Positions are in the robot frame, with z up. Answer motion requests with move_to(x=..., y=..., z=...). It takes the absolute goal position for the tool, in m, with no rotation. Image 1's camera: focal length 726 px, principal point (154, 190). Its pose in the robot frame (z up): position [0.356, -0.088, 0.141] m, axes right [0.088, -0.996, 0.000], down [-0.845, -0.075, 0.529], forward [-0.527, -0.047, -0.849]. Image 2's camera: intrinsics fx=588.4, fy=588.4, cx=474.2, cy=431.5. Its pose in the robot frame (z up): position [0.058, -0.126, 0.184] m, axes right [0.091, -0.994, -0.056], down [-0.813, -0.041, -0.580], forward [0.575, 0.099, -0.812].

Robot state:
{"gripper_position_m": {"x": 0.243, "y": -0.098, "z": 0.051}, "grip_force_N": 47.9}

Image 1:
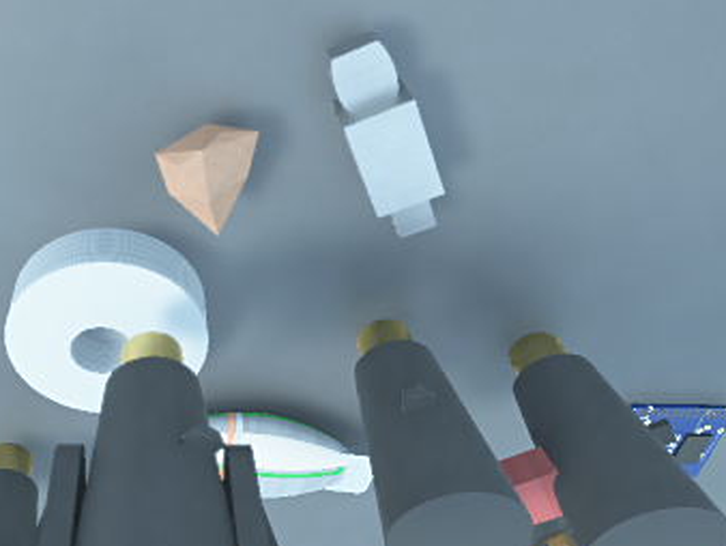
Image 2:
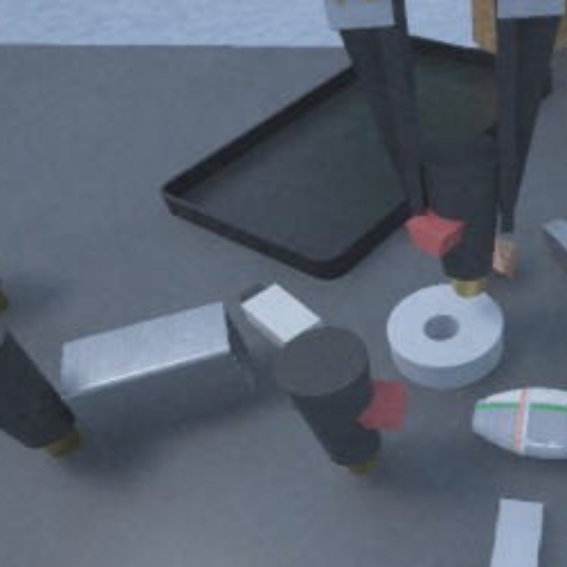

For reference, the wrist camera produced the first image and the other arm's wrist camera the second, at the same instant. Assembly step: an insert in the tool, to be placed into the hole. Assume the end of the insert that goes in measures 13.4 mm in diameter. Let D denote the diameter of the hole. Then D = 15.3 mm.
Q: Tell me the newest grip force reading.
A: 47.9 N
